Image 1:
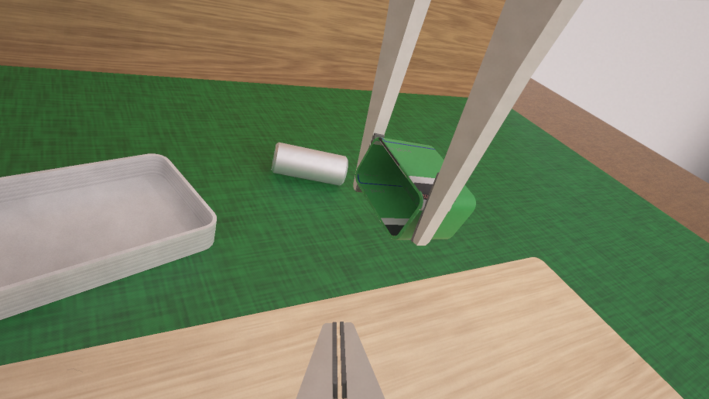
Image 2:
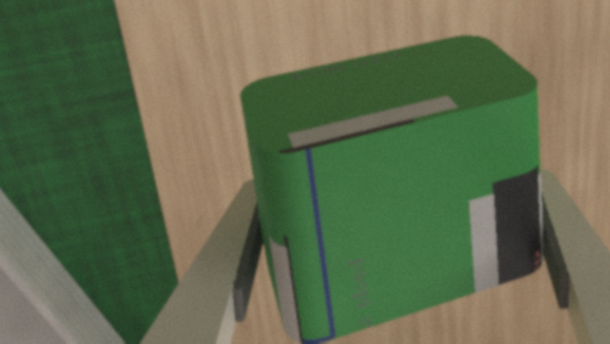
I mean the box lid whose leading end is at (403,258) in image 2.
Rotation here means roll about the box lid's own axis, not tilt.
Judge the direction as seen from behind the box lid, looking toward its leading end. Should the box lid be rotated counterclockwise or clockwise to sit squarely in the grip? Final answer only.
clockwise

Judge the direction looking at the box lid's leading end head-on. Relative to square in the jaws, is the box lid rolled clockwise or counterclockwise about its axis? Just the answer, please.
clockwise

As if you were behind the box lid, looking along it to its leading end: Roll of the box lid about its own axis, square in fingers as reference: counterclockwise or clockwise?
counterclockwise

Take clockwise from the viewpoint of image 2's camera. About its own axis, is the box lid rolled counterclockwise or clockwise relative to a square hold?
counterclockwise
